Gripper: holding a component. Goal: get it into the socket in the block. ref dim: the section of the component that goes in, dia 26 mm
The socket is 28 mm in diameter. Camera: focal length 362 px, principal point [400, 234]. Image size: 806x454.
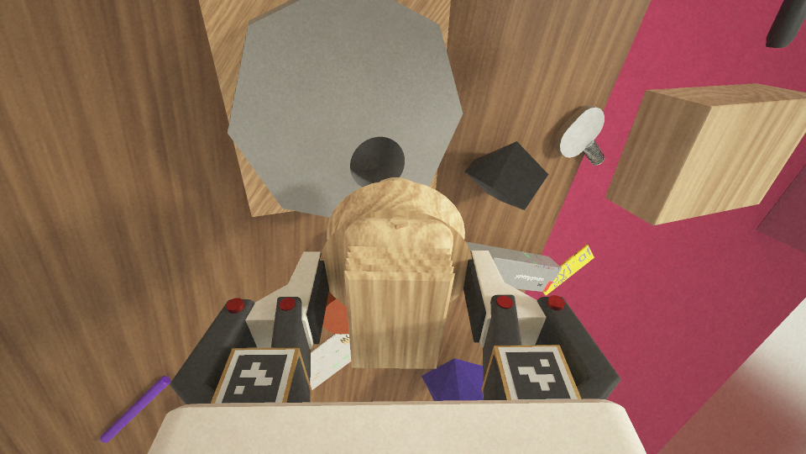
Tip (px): [395, 201]
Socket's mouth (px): [378, 164]
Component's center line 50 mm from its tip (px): [396, 286]
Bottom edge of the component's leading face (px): [396, 224]
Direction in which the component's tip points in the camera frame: [-0.01, -0.63, 0.77]
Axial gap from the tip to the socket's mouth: 28.2 mm
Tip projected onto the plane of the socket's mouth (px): [378, 176]
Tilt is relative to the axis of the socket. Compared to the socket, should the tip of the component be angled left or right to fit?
Left.
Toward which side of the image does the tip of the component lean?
Right
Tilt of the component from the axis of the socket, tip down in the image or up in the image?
Up
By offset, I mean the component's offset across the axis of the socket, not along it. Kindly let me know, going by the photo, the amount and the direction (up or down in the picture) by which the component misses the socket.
Down, 6.0 mm
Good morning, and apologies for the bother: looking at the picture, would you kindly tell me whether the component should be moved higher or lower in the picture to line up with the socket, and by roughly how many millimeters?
Higher, by 6.0 mm
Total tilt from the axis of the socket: 19°
